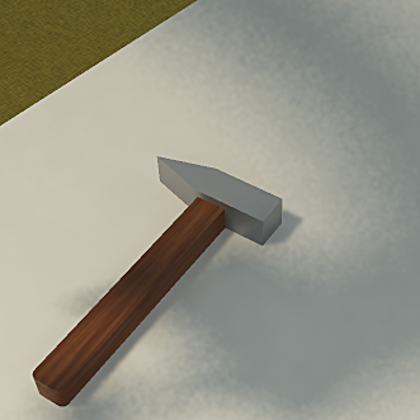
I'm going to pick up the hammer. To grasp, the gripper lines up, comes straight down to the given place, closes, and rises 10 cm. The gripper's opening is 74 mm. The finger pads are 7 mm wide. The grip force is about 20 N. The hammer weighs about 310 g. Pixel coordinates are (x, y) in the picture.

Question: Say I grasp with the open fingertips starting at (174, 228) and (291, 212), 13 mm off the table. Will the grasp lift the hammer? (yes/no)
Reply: no
